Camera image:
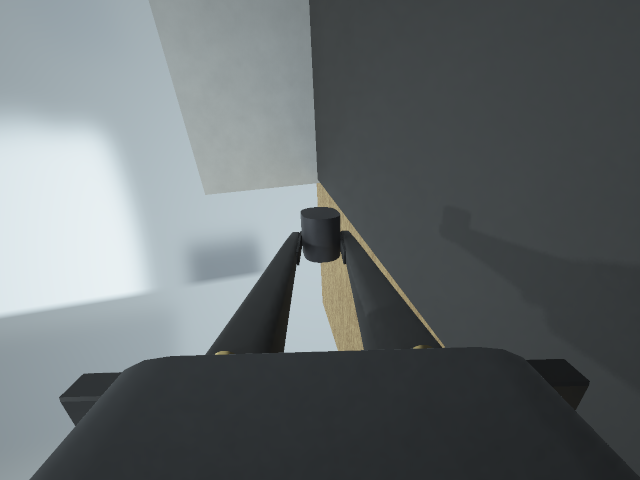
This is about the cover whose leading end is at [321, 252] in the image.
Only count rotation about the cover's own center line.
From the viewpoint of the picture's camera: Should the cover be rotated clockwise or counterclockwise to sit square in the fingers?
Clockwise
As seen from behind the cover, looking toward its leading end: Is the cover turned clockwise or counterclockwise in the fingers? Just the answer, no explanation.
Counterclockwise
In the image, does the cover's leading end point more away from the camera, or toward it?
Away
